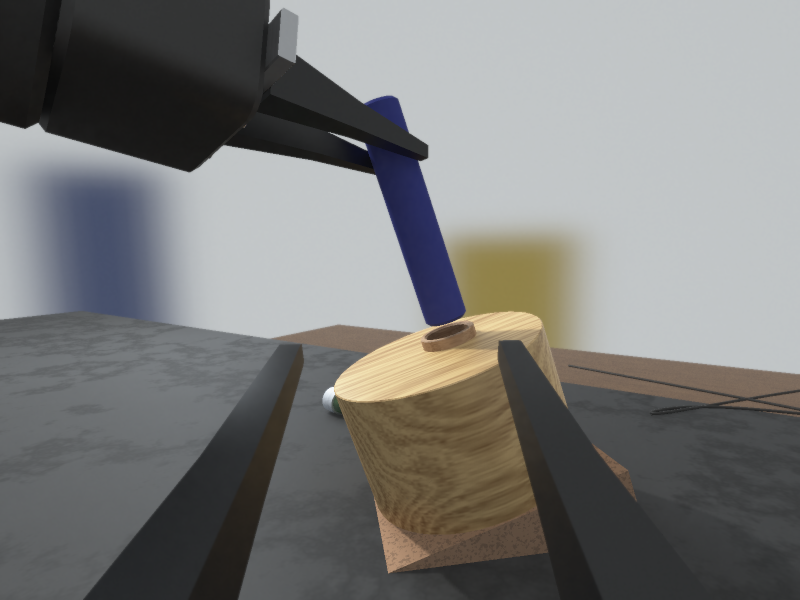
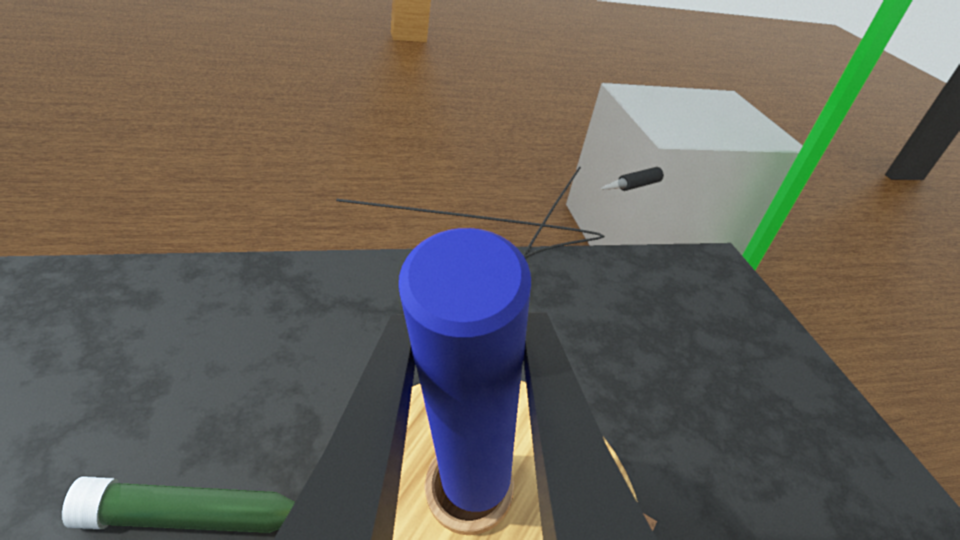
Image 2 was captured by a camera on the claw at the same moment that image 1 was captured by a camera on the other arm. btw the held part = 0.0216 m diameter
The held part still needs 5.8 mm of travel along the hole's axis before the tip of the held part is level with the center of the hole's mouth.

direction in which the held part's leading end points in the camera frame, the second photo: [0.01, 0.58, 0.81]
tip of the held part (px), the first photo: [446, 319]

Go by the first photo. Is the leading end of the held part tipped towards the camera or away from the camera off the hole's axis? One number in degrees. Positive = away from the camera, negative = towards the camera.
0
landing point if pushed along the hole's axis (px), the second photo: [476, 482]
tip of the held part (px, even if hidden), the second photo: [476, 476]
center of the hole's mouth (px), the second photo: [469, 483]
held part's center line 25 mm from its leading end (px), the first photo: [431, 273]
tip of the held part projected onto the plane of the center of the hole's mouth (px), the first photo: [450, 330]
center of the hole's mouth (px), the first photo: [446, 330]
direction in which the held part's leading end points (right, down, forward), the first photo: [0.32, 0.93, 0.17]
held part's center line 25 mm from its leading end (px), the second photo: [474, 450]

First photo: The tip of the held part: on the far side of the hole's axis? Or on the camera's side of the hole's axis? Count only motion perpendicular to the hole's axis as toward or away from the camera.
camera's side

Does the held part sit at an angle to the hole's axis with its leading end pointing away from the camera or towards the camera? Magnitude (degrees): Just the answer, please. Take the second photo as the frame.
0°
